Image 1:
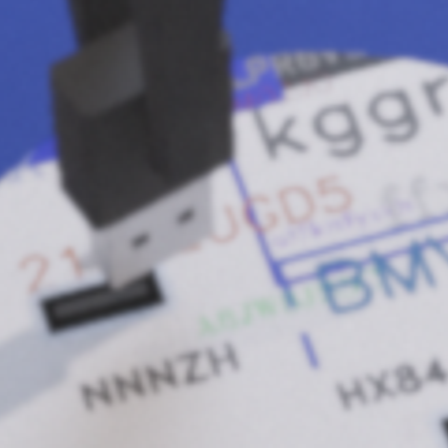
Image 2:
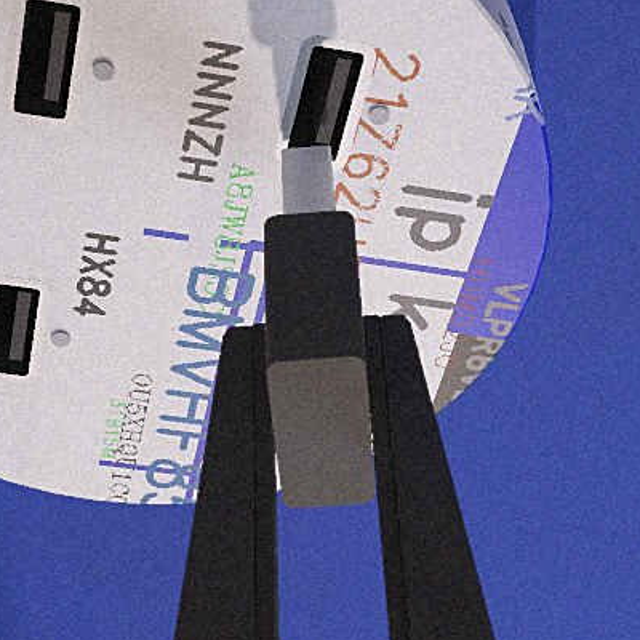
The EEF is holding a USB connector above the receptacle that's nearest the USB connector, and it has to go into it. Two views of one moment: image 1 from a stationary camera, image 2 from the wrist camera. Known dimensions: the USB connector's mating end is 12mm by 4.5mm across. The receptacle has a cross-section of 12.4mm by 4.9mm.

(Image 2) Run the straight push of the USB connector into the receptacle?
Not yet. Roll the USB connector 16.5 degrees clockwise, as seen from its rear end. Move the USB connector 1.9 mm right and 5.3 mm closer to the camera. Then push it straight in.
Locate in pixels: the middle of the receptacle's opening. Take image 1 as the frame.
[102, 301]
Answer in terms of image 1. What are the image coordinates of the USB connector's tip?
[152, 248]
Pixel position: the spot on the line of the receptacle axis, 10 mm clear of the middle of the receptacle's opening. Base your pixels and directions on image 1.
[95, 243]
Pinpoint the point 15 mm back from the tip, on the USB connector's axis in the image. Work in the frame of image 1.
[146, 154]
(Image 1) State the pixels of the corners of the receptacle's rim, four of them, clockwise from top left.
[36, 298], [155, 267], [168, 305], [49, 337]
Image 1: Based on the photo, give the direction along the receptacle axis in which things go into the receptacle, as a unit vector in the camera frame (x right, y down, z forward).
[0.05, 0.64, 0.77]
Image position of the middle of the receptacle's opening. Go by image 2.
[324, 105]
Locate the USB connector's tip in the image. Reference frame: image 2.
[310, 198]
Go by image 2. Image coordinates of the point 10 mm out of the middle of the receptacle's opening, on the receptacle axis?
[329, 167]
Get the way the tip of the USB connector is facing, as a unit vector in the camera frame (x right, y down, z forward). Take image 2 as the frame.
[-0.01, -0.63, 0.78]
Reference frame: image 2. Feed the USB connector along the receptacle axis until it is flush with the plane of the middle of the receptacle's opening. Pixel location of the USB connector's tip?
[307, 152]
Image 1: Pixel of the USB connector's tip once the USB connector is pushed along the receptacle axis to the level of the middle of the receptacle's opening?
[157, 290]
